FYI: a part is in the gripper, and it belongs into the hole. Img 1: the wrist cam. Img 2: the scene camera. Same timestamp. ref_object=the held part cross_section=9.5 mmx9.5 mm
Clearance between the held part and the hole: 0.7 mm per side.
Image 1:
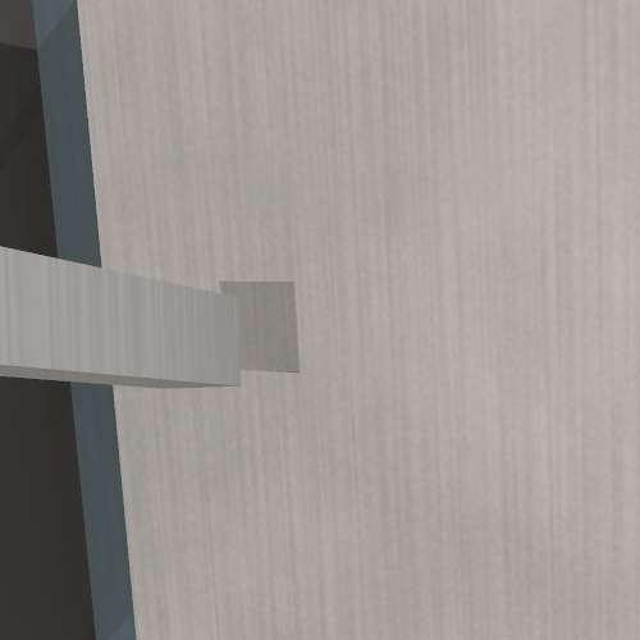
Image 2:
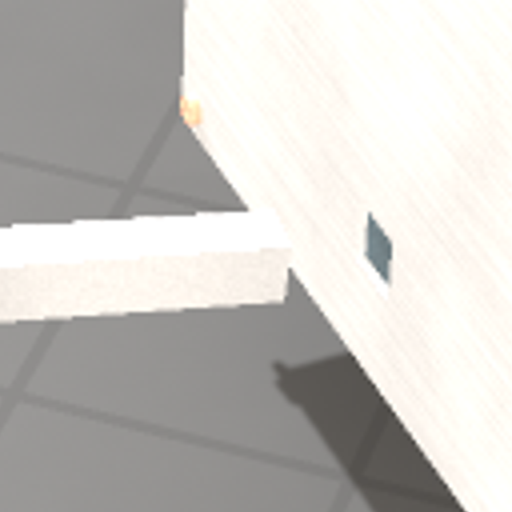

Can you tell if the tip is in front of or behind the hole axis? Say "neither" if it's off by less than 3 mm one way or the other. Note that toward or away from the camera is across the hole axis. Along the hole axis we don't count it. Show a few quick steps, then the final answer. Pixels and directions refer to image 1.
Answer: Image 1: tip at (200, 343), hole at (259, 326)
Image 2: tip at (278, 255), hole at (373, 250)
Let g be the gap along the axis, d the offset away from image 1's camera, and s the offset downward in image 1
s ≈ 1.2 mm
In image 1 it looks 6.3 mm out along the axis: 0.61 g + 0.8 d = 6.3
In image 2 it looks 13.5 mm out along the axis: 0.93 g + 0.22 d - 0.3 s = 13.5
Solving: g = 15.9 mm, d = -4.3 mm
=> In front

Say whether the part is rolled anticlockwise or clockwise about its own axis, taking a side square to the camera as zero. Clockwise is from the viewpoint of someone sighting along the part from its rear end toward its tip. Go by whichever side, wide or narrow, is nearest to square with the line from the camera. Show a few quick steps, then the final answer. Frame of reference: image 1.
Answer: Across its tip, its midline runs from (199, 299) to (201, 387)
Square to the camera, that would run from (205, 299) to (195, 387)
So it's rolled about 9° anticlockwise
=> Anticlockwise

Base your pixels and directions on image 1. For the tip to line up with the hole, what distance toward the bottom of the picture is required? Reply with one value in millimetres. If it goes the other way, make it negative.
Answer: -1.2

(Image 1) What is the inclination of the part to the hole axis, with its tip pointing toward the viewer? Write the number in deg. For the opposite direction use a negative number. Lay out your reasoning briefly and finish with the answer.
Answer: If it were straight, the part would be seen about 40° from end-on
It's seen about 34° from end-on
Its rear end leans 40 - 34 = 6° toward the viewer, so its tip points away from the viewer
=> -6

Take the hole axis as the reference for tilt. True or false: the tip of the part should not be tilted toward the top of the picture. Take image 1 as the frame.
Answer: False

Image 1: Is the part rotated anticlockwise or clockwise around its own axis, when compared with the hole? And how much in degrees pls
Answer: 4° anticlockwise

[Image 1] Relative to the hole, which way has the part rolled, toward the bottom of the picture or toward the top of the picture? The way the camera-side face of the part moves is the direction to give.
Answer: Up
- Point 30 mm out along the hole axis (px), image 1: (67, 346)
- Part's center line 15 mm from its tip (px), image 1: (107, 330)
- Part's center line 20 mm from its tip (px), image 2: (146, 264)
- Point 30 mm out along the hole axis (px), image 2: (188, 300)
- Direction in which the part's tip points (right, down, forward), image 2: [0.96, -0.11, 0.27]
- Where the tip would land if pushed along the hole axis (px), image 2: (377, 229)
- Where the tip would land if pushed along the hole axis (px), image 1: (290, 333)
